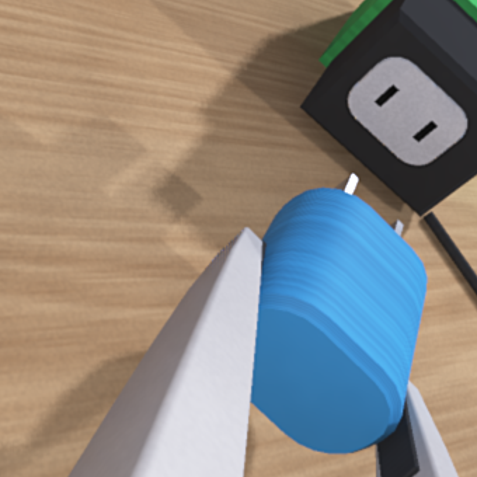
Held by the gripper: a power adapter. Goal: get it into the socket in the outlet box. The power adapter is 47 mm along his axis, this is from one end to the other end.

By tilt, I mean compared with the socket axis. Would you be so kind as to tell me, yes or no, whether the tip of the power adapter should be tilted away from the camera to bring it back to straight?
No
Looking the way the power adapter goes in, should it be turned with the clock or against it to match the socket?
Against it
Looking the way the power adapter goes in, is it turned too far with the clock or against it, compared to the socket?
With it
